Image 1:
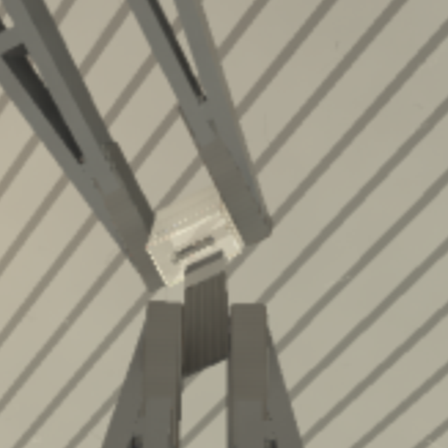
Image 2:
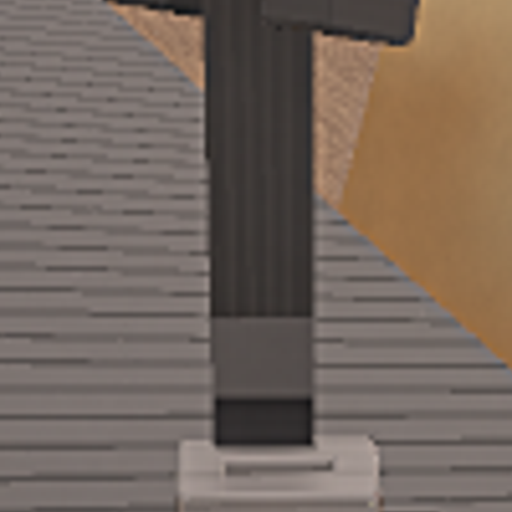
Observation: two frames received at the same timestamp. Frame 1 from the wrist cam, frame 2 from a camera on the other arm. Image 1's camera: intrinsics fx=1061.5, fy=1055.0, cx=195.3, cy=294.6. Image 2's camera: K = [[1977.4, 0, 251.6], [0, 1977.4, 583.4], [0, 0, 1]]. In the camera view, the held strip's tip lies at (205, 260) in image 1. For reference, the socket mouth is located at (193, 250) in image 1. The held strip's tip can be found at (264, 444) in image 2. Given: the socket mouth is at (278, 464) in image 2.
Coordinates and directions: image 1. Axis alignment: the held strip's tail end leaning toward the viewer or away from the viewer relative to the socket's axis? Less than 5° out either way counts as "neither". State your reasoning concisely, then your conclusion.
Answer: Tip at (205, 260)
30 mm back along its center line: (205, 334)
If it were straight, that would be at (198, 323)
The difference has a component of 9.9 px away from the viewer
At about 6.36 px/mm, that's 9.9 / 6.36 = 1.6 mm
Its tail end leans asin(1.6 / 30) = 3° that way, so its tip points toward the viewer
Answer: neither
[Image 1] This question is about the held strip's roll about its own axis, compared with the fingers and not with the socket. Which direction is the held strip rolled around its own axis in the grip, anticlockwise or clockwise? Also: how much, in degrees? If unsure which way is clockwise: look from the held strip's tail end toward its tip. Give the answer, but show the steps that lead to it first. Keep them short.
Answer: Across its tip, its midline runs from (186, 269) to (224, 251)
Square in the fingers, that would run from (184, 260) to (226, 260)
So it's rolled about 28° anticlockwise
Answer: 28° anticlockwise
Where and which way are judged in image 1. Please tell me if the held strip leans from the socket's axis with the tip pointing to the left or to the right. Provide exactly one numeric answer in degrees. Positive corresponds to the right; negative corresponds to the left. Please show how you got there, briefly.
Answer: Tip at (205, 260)
30 mm back along its center line: (205, 334)
If it were straight, that would be at (198, 323)
The difference has a component of 8.2 px to the right
At about 6.88 px/mm, that's 8.2 / 6.88 = 1.2 mm
Its tail end leans asin(1.2 / 30) = 2° that way, so its tip points to the left
Answer: -2
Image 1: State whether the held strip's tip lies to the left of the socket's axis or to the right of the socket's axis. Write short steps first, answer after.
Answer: Tip at (205, 260), socket at (193, 250)
Gap along the axis ≈ 0.2 mm
Pushed straight in, it lands at (205, 260)
Its miss has a component of 13.1 px to the right
Scale that way ≈ 5.83 px/mm
Offset = 13.1 / 5.83 = 2.2 mm
Answer: right
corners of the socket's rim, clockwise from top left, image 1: (171, 255), (211, 236), (215, 244), (175, 263)
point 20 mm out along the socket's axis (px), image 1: (188, 289)
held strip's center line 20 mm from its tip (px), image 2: (260, 176)
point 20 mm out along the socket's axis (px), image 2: (277, 200)
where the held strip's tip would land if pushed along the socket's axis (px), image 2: (264, 447)
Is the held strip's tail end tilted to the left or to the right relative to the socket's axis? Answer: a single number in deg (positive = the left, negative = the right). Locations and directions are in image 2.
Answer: 0
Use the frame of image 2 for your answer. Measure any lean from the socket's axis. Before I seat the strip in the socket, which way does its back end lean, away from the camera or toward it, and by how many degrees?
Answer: Away from the camera, by 4 degrees.
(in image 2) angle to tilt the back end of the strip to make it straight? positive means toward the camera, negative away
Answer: +4°
